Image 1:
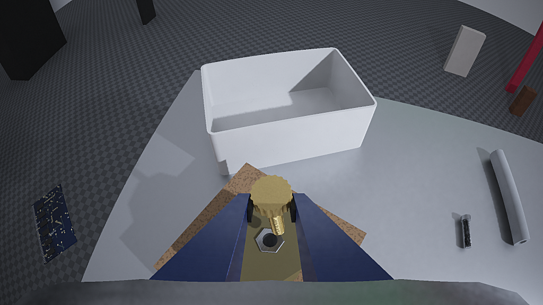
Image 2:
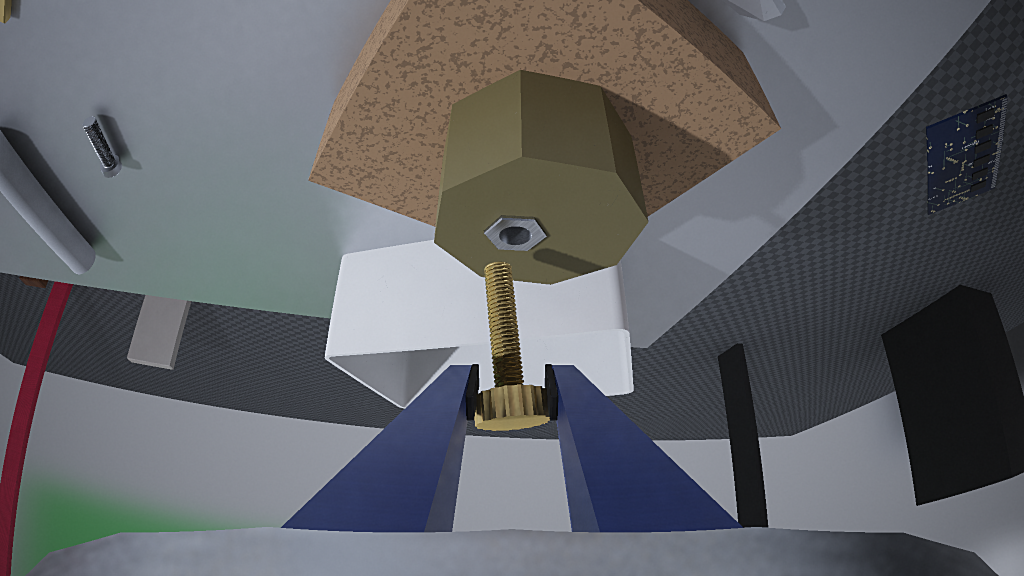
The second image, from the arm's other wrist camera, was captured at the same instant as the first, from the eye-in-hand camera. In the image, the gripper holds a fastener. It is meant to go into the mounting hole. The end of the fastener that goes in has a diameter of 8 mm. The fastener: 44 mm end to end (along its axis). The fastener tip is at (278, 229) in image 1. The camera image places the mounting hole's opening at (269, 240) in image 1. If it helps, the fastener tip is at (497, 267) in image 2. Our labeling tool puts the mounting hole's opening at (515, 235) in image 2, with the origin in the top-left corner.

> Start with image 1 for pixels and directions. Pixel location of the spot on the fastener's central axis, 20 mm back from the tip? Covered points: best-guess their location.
(275, 215)
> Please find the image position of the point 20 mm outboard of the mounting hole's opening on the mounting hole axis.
(269, 229)
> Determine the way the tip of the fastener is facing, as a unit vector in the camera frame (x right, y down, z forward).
[0.10, 0.63, 0.77]
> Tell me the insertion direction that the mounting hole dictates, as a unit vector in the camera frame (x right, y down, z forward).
[0.00, 0.59, 0.81]
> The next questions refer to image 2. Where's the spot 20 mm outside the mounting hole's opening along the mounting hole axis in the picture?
(515, 297)
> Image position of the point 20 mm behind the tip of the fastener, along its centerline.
(504, 333)
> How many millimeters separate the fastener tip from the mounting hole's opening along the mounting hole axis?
8.3 mm
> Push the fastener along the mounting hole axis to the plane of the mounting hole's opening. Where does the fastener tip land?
(498, 243)
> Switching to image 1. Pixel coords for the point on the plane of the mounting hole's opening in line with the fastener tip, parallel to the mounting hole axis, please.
(278, 234)
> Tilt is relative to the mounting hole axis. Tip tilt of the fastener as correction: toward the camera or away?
As correction, the tip should be tilted 3° away from the camera.
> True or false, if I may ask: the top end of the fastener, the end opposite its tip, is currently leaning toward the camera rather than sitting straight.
False
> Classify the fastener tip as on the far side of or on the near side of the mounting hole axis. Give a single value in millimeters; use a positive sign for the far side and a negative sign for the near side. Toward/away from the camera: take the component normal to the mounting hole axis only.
4.1
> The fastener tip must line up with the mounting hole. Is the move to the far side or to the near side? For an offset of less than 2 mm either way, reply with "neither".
Near side
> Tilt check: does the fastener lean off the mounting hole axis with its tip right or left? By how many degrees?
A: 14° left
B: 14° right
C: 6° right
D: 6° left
C
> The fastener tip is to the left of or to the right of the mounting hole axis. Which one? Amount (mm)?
4.9 mm right
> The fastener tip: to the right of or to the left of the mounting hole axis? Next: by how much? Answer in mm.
4.9 mm right
